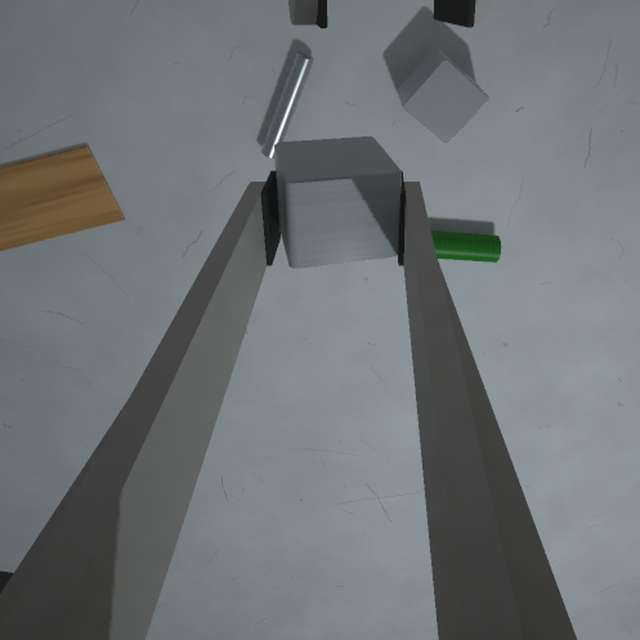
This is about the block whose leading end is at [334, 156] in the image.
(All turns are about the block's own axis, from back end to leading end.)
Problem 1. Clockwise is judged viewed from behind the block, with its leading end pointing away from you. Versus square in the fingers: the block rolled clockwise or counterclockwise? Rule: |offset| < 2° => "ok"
Clockwise
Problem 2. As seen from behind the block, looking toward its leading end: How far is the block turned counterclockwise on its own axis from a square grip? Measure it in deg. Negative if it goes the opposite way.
-15
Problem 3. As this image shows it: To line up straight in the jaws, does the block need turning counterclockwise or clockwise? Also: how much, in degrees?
15° clockwise
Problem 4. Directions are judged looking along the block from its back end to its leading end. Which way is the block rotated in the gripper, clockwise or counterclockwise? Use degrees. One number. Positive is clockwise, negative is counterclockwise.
15
